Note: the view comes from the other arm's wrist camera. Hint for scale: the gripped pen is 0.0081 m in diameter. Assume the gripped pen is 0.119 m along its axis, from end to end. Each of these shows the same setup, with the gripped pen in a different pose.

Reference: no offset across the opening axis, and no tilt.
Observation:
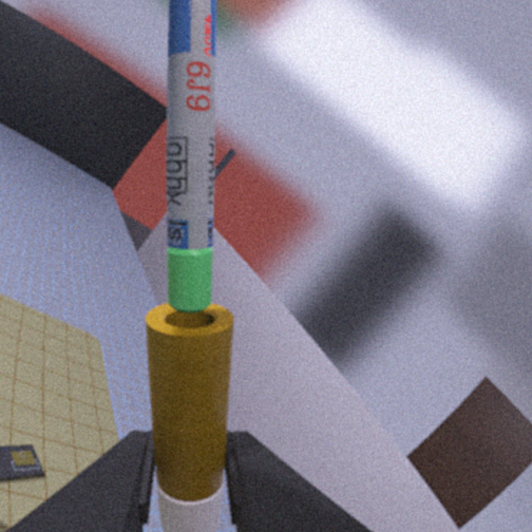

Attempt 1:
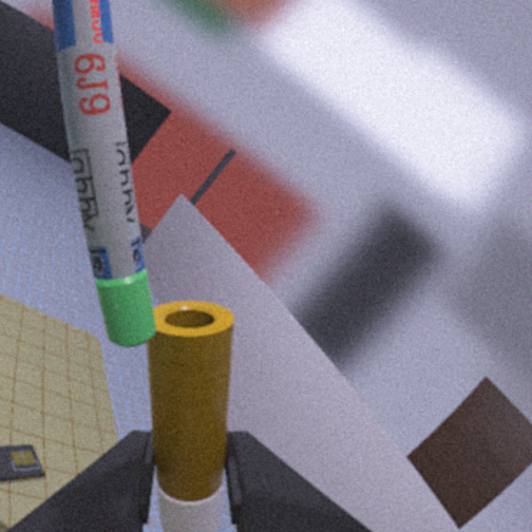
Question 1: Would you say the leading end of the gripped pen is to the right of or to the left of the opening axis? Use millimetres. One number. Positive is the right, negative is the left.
-10.0
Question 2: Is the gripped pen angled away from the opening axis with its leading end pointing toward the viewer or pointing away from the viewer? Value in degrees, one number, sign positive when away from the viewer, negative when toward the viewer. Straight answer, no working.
3
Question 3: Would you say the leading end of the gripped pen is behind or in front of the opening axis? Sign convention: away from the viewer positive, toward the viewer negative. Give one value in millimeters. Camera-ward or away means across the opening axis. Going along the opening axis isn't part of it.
-9.4
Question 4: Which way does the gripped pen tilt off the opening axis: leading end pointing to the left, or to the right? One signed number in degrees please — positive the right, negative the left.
7
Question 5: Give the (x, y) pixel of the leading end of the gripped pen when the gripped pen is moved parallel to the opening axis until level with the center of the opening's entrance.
(133, 340)

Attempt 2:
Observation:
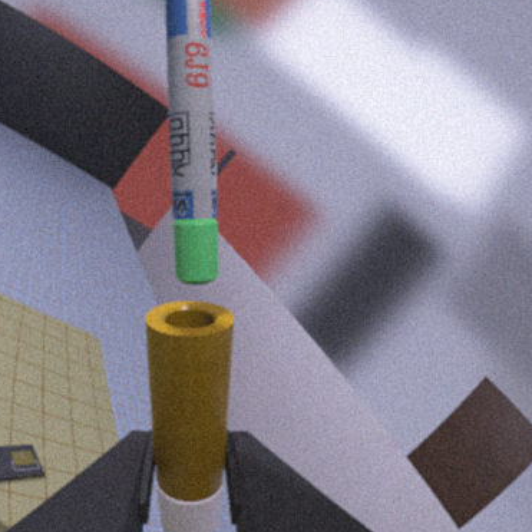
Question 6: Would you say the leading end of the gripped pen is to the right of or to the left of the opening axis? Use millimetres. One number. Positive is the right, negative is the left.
1.4
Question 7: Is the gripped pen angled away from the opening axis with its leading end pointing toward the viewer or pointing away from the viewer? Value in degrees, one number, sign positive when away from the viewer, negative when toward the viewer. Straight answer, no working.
-3
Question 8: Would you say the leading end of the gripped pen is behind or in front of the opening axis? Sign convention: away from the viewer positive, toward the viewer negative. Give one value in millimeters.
2.0
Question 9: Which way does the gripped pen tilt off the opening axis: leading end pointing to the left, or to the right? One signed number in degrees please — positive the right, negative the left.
2
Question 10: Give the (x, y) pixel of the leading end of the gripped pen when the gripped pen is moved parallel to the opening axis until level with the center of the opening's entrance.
(196, 312)

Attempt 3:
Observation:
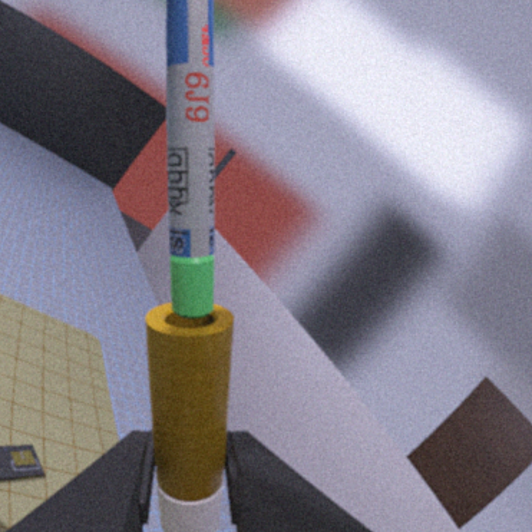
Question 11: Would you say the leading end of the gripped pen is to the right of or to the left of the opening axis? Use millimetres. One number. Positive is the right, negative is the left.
0.6
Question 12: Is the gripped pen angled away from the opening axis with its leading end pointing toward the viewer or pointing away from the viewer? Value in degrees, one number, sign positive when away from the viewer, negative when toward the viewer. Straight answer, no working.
1
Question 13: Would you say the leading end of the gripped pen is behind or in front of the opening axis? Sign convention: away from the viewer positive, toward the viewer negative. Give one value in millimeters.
1.5
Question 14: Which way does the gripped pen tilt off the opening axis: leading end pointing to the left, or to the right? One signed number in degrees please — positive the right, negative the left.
1
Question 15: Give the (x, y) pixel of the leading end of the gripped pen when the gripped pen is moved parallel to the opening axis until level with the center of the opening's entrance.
(192, 313)
